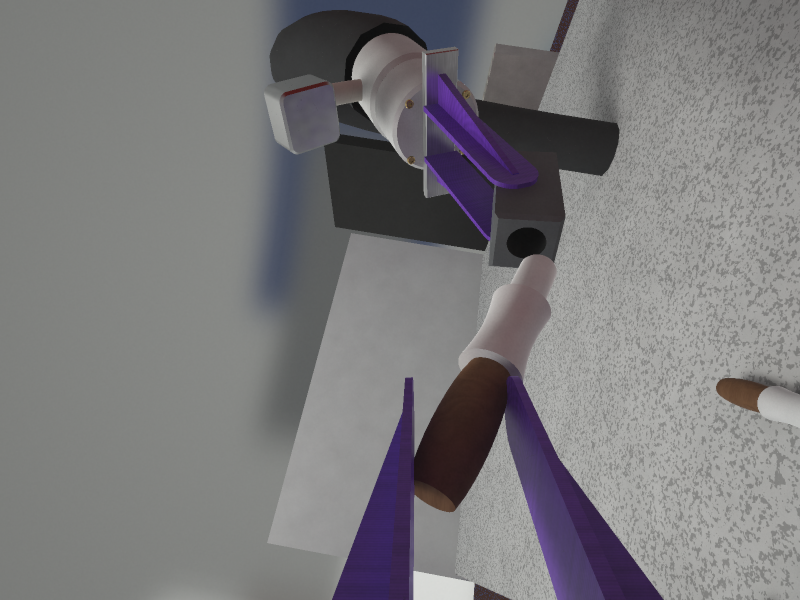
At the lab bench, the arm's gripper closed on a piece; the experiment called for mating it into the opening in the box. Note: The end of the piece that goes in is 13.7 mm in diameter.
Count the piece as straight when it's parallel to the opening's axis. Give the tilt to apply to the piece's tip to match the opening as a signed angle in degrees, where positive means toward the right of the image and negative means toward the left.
-18°
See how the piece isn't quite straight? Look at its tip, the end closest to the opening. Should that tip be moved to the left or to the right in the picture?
Left
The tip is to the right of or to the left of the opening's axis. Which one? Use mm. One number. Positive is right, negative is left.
5
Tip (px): (539,267)
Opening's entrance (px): (526,243)
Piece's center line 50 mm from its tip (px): (493,364)
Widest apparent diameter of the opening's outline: 40 px
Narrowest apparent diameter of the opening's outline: 31 px
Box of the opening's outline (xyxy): [506, 227, 546, 258]
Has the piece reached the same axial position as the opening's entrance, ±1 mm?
No
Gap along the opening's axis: 15 mm
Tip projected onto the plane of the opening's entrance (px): (538,243)
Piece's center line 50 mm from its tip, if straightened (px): (545,373)
